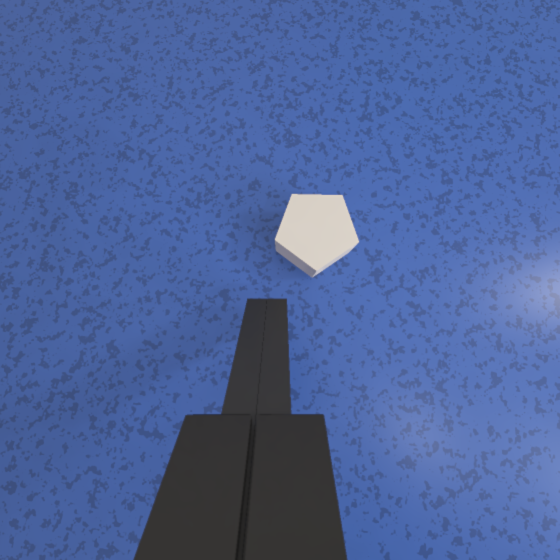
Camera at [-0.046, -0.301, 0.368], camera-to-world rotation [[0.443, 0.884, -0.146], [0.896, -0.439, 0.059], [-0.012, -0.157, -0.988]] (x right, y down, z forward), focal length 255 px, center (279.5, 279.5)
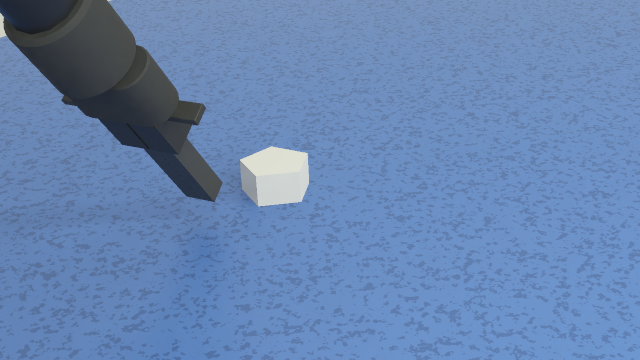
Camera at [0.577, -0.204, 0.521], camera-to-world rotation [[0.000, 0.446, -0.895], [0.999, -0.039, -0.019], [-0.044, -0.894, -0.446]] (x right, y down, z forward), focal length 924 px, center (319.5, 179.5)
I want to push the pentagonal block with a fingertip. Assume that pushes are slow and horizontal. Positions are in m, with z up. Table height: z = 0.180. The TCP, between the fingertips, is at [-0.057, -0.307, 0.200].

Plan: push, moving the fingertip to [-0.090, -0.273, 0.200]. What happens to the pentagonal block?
It slides, and turns clockwise by about 5° (seen from above).

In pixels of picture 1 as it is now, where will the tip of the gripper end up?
[291, 243]

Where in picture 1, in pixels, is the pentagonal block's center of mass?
[314, 234]

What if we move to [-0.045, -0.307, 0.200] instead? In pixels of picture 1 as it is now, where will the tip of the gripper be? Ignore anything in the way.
[275, 325]
